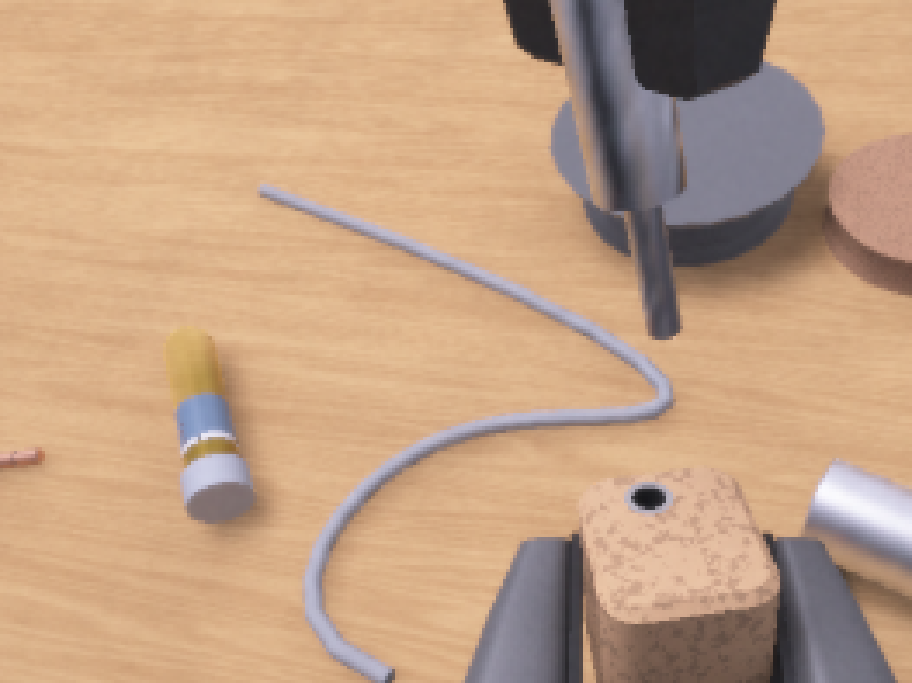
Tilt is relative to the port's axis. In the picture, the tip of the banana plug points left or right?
right
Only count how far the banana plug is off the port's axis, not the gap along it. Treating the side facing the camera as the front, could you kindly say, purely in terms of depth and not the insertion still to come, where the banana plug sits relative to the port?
Behind it
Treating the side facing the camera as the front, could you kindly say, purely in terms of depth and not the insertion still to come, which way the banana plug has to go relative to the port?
Toward the front
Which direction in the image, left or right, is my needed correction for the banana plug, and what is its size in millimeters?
Left, 1.9 mm
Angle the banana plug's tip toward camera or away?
toward
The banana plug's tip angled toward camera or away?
away
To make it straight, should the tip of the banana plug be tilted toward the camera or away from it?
The tip should be tilted 5° toward the camera.
